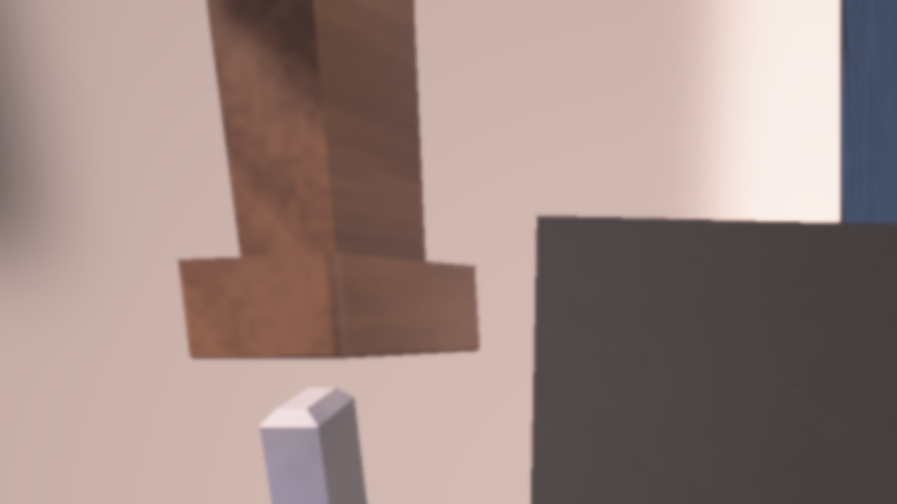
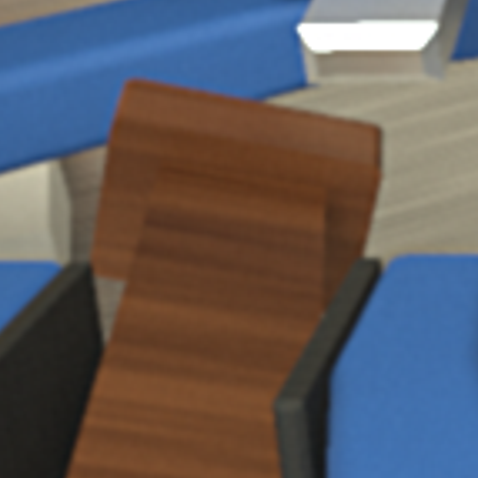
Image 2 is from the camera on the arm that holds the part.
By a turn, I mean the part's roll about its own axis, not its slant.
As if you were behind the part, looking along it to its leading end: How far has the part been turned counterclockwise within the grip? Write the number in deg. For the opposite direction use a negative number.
-18.3
